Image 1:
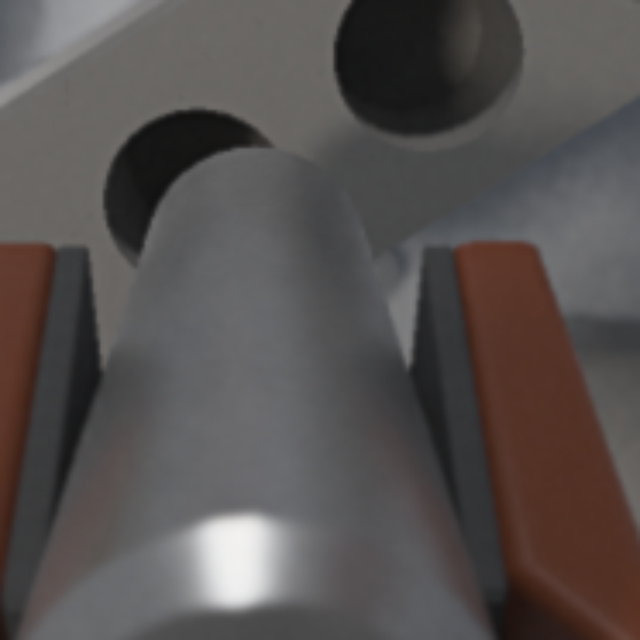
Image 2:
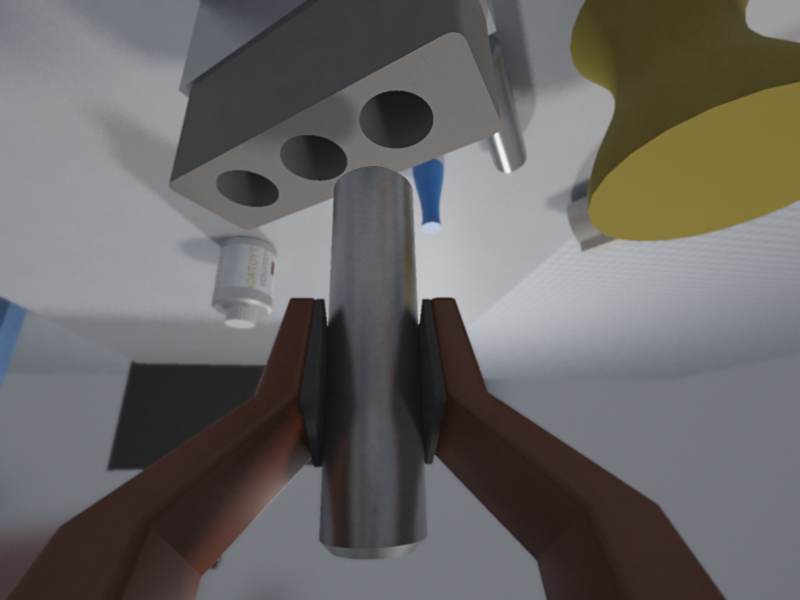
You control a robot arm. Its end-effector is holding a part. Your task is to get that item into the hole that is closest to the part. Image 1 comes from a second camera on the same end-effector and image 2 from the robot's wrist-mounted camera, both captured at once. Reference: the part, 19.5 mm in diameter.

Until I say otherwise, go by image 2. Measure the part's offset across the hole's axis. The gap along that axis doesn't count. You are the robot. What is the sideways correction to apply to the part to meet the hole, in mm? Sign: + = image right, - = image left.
+6.0 mm
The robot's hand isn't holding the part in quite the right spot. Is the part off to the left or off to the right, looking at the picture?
It's off to the left.
